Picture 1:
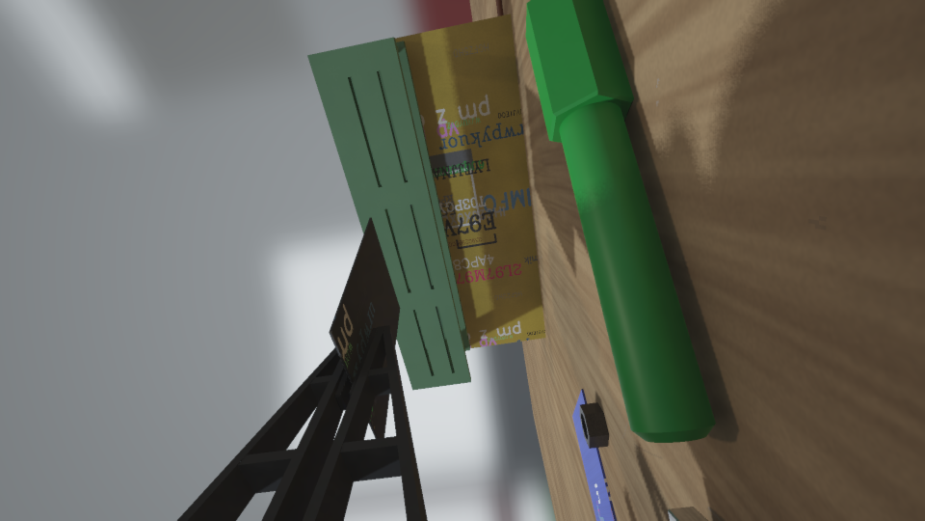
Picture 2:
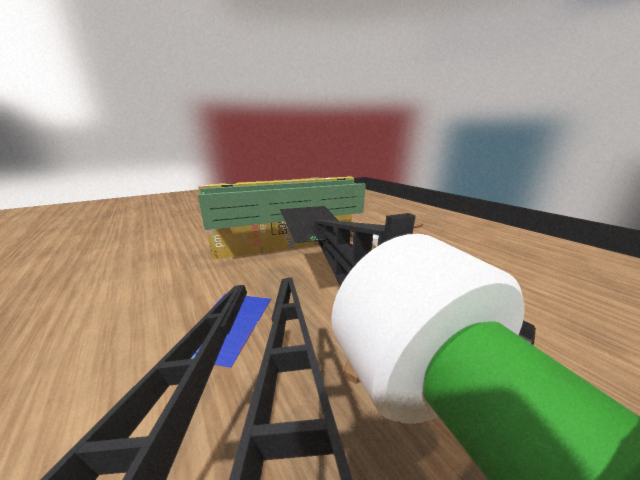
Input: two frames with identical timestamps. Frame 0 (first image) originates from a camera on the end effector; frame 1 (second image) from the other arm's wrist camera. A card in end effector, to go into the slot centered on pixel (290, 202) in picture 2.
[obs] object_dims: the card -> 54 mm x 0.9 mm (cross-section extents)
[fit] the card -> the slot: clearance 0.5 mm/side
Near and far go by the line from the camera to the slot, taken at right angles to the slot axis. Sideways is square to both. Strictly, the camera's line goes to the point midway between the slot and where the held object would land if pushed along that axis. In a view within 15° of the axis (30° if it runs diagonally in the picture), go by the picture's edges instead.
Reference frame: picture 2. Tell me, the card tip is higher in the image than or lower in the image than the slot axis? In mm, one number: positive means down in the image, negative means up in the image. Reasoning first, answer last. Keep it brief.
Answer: Leading end at [302, 207], slot at [290, 202]
Gap along the axis ≈ 30.5 mm
Pushed straight in, it lands at [296, 201]
Its miss has a component of 0.1 px up in the image
Scale that way ≈ 0.76 px/mm
Offset = 0.1 / 0.76 = 0.1 mm
=> -0.1
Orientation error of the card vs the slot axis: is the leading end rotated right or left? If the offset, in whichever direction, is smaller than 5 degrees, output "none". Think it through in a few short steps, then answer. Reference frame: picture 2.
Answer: Leading end at [302, 207]
50 mm back along its center line: [314, 223]
If it were straight, that would be at [316, 220]
The difference has a component of 2.5 px left
At about 0.95 px/mm, that's 2.5 / 0.95 = 2.6 mm
Its tail end leans asin(2.6 / 50) = 3° that way, so its leading end points right
=> none
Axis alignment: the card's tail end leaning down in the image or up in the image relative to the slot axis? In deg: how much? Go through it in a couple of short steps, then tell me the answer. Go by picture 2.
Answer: Leading end at [302, 207]
50 mm back along its center line: [314, 223]
If it were straight, that would be at [316, 220]
The difference has a component of 2.8 px down in the image
At about 0.94 px/mm, that's 2.8 / 0.94 = 3.0 mm
Its tail end leans asin(3.0 / 50) = 3° that way, so its leading end points up in the image
=> 3 degrees down
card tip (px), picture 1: [385, 265]
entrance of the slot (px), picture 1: [398, 253]
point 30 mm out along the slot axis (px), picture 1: [390, 277]
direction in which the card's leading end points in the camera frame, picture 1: [-0.07, -0.48, 0.88]
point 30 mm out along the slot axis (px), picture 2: [296, 208]
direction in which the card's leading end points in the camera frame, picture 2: [-0.29, -0.44, 0.85]
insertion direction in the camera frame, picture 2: [-0.34, -0.38, 0.86]
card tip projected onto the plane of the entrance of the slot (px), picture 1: [395, 241]
